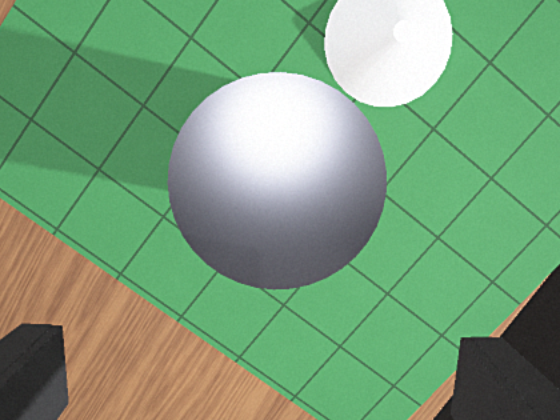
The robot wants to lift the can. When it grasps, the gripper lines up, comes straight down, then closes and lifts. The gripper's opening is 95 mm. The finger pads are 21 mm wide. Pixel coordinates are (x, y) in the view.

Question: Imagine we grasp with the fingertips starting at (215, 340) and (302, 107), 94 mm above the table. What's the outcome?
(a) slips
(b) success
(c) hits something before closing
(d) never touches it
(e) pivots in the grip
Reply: c
